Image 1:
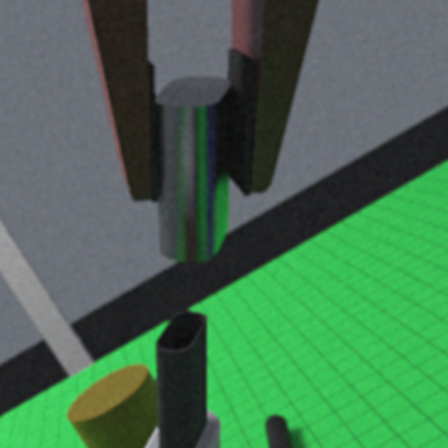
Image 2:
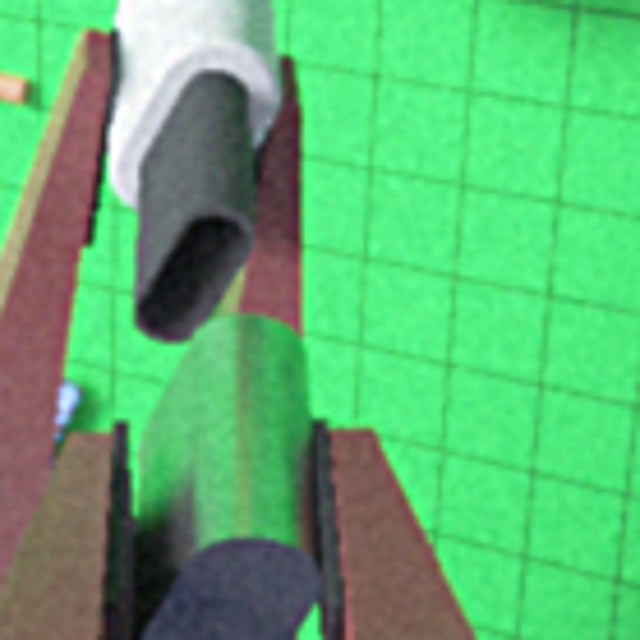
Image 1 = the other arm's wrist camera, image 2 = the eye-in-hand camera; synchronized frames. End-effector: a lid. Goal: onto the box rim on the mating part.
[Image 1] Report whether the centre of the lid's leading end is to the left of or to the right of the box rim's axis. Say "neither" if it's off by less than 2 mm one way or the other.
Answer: Right

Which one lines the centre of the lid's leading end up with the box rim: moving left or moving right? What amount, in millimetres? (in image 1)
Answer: Left, 2.5 mm

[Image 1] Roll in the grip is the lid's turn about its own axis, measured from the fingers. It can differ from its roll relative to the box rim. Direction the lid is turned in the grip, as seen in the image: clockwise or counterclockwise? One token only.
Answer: clockwise

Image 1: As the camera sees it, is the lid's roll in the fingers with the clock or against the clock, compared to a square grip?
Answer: with the clock

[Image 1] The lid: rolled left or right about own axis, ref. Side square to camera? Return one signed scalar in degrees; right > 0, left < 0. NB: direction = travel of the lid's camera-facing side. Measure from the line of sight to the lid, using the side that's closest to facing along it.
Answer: -12.8

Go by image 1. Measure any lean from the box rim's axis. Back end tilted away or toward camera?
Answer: toward

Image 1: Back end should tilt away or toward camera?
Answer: away

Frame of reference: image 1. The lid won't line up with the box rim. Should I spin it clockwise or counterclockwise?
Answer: Spin it 4.0° clockwise.
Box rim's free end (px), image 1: (181, 330)
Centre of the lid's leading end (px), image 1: (194, 238)
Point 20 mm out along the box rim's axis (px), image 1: (180, 229)
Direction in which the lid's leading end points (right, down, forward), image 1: [0.01, 0.84, 0.55]
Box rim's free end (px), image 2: (192, 277)
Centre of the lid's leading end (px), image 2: (223, 401)
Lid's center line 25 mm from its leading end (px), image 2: (223, 630)
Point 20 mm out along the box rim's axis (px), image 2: (191, 419)
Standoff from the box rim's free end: 18.1 mm
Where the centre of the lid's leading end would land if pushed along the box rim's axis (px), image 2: (221, 274)
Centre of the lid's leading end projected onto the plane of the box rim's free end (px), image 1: (195, 328)
